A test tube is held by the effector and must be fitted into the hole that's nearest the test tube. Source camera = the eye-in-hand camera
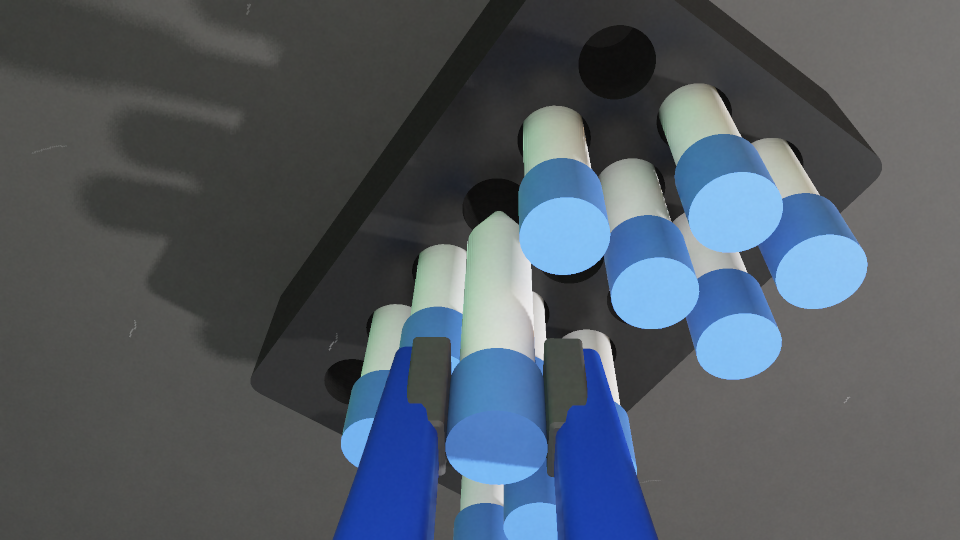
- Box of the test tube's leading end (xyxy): [491, 211, 506, 223]
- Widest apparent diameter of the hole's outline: 70 px
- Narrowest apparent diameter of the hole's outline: 60 px
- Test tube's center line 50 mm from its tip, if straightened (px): (497, 407)
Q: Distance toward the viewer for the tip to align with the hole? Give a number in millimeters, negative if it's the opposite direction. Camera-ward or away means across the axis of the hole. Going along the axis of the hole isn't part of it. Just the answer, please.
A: 0.6
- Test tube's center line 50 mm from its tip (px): (496, 408)
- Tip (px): (498, 217)
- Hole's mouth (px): (497, 209)
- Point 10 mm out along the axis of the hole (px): (496, 238)
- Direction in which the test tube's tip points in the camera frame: [0.03, -0.55, 0.83]
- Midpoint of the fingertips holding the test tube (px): (497, 362)
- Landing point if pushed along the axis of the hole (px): (499, 212)
